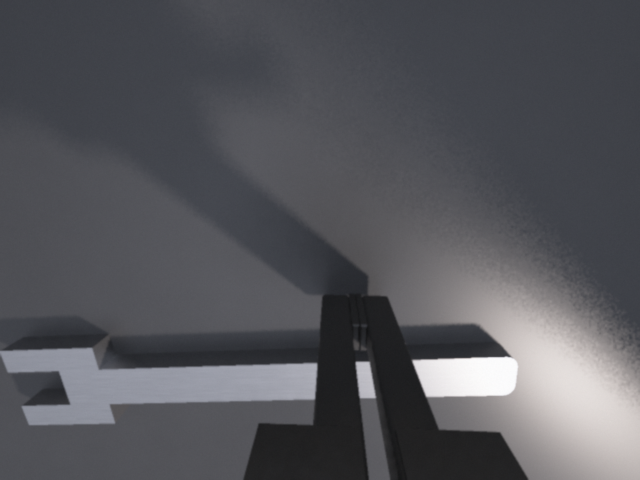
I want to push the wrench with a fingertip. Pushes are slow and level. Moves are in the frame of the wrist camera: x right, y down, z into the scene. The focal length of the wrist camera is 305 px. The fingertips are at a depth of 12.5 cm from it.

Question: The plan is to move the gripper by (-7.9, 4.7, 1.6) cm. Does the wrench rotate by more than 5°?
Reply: No

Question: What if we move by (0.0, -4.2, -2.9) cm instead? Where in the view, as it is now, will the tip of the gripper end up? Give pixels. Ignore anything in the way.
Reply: (364, 189)

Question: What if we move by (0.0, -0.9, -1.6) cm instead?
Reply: (359, 287)

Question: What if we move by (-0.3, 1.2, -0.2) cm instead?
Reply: (348, 334)

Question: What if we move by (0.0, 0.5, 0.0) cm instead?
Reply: (354, 315)
